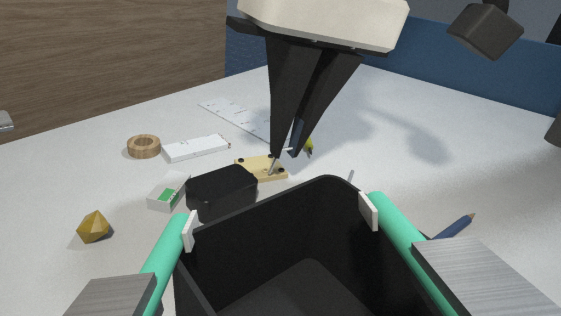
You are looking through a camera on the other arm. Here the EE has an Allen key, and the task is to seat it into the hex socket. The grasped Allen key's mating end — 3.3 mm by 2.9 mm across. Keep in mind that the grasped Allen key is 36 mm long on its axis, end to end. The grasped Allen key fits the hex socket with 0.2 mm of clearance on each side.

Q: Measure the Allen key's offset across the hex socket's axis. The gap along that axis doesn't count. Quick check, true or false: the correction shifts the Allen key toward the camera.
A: False

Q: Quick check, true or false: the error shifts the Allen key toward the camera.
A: True

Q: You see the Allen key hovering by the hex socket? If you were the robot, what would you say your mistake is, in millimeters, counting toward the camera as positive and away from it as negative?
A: +7.7 mm

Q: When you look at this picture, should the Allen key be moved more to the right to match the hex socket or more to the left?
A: left

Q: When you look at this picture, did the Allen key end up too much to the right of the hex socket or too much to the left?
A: right

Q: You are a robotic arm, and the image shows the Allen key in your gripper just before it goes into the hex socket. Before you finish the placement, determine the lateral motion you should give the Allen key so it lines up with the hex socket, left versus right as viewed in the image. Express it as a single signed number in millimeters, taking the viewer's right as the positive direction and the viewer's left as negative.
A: -3.9 mm

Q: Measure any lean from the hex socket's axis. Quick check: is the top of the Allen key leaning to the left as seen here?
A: No.

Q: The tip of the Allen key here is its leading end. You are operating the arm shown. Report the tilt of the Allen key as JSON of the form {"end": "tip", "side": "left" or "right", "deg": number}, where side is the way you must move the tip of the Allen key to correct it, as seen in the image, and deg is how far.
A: {"end": "tip", "side": "right", "deg": 11}

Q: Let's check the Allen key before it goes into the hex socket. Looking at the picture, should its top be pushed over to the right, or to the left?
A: Left

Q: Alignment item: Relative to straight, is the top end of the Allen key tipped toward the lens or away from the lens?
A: The top end is tipped 16° toward the lens.
